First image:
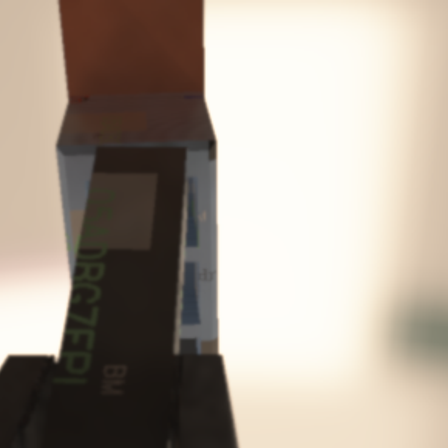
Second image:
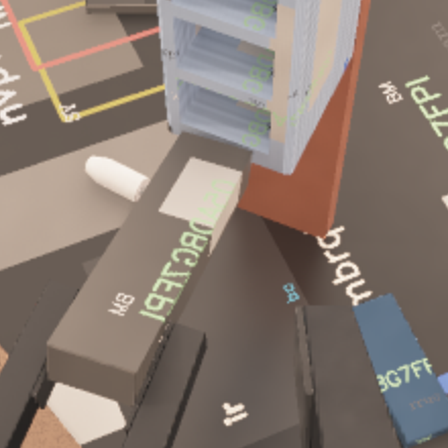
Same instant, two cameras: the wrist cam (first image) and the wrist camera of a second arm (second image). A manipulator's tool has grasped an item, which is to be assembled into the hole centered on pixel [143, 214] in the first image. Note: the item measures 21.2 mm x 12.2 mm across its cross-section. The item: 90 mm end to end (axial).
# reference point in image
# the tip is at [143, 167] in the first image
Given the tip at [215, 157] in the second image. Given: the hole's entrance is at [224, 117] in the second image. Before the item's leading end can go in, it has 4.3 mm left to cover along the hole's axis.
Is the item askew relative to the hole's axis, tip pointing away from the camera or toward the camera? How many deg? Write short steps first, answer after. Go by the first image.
If it were straight, the item would be seen about 18° from end-on
It's seen about 36° from end-on
Its back end leans 36 - 18 = 18° away from the camera, so its tip points toward the camera
=> 18° toward

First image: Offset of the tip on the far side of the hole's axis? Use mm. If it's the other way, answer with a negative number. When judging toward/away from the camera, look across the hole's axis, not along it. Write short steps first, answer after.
The first image: tip at [143, 167], hole at [143, 214]
The second image: tip at [215, 157], hole at [224, 117]
Let g be the gap along the axis, d the offset away from the first image's camera, and s the offset to the right in the first image
s ≈ 0.3 mm
In the first image it looks -11.2 mm out along the axis: 0.36 g + 0.93 d = -11.2
In the second image it looks 11.0 mm out along the axis: 0.82 g - 0.55 d + 0.17 s = 11.0
Solving: g = 4.2 mm, d = -13.7 mm
=> -13.7

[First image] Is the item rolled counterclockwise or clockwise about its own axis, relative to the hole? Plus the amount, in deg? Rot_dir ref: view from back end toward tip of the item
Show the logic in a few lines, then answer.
Across its tip, its midline runs from [99, 166] to [187, 167]
Matched to the hole, that would run from [99, 167] to [187, 167]
So it's rolled about 0°
=> 0°

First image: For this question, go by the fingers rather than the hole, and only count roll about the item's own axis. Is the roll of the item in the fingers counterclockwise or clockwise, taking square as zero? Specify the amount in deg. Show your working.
Across its tip, its midline runs from [99, 166] to [187, 167]
Square in the fingers, that would run from [99, 166] to [187, 168]
So it's rolled about 0°
=> 0°
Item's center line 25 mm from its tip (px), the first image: [135, 235]
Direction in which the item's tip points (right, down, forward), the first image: [0.03, -0.76, 0.65]
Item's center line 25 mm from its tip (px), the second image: [186, 208]
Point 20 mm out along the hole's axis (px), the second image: [193, 171]
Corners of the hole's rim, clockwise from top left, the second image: [177, 78], [271, 111], [269, 154], [180, 122]
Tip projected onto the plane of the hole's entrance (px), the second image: [221, 146]
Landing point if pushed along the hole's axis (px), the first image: [143, 161]

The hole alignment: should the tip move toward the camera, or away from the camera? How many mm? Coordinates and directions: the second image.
13.1 mm toward
